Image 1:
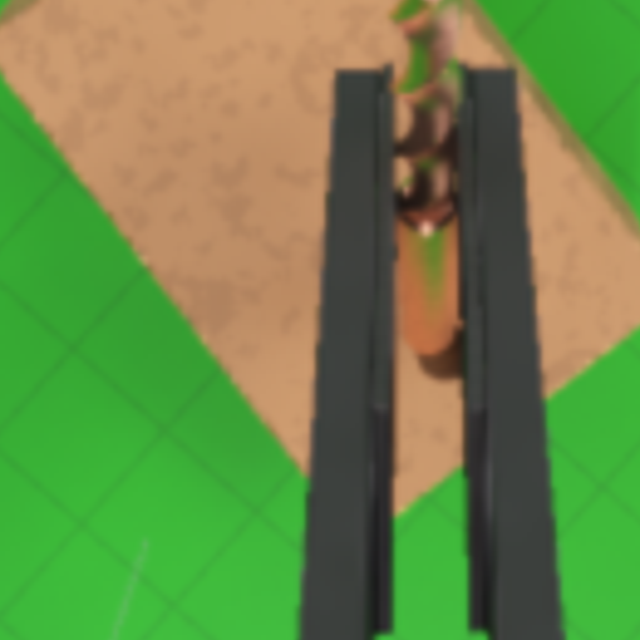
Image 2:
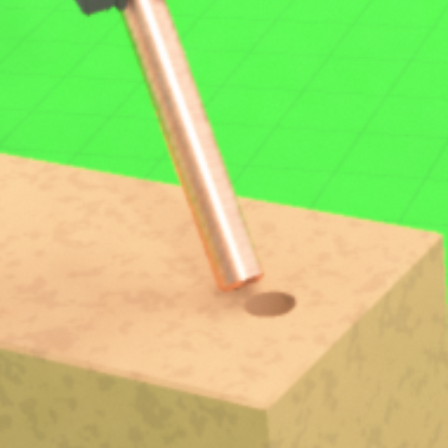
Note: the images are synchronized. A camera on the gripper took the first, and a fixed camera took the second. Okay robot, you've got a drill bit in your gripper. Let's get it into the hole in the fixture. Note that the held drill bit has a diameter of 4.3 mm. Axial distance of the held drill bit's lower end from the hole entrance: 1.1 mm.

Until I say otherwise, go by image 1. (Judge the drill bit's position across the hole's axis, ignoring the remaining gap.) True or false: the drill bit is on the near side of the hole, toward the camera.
True
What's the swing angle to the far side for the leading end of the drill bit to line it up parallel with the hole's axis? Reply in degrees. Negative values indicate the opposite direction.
-34.1
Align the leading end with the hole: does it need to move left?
No
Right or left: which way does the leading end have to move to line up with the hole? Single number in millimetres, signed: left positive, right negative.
-1
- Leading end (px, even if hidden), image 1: [427, 328]
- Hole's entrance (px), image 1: [445, 353]
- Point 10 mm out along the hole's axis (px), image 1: [454, 399]
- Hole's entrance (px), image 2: [270, 304]
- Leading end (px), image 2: [243, 286]
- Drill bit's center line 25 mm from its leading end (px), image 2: [147, 20]
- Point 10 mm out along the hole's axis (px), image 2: [260, 201]
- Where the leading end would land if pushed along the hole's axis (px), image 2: [244, 297]
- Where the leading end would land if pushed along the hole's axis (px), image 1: [427, 323]
